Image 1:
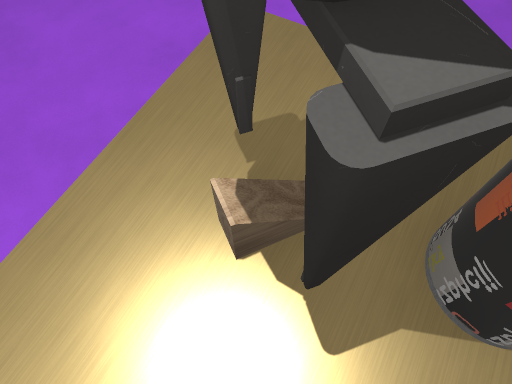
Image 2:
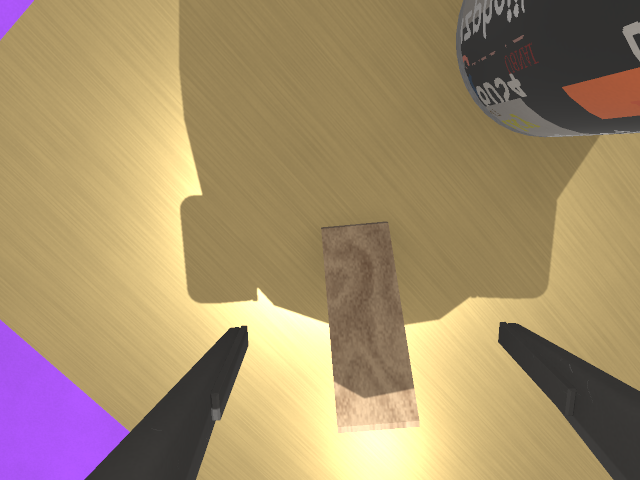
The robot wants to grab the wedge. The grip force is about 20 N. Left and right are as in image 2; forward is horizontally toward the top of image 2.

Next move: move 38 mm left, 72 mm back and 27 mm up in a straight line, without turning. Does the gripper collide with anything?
No
